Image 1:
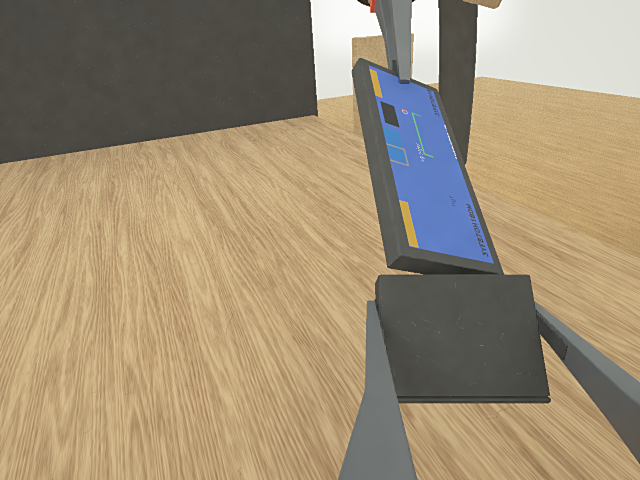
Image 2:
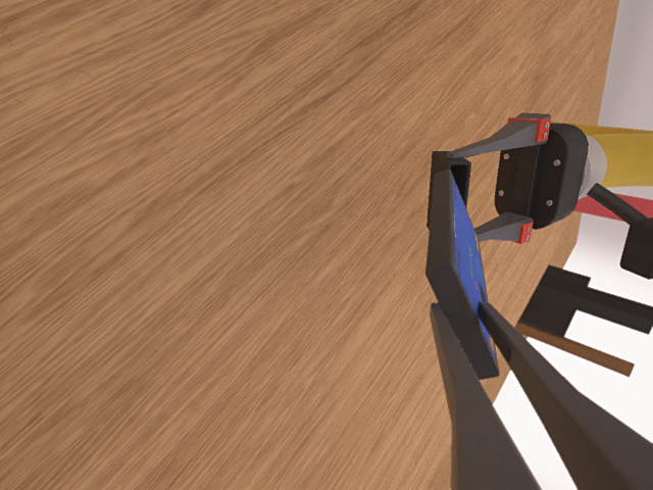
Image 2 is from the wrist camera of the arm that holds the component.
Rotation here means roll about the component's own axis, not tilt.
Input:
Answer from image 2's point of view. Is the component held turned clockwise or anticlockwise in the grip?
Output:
Anticlockwise
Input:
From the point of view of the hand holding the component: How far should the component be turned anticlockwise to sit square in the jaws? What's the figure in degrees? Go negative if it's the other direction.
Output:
-26.9
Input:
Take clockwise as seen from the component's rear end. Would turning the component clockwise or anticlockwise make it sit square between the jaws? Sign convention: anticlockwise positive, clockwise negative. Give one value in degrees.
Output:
-26.9
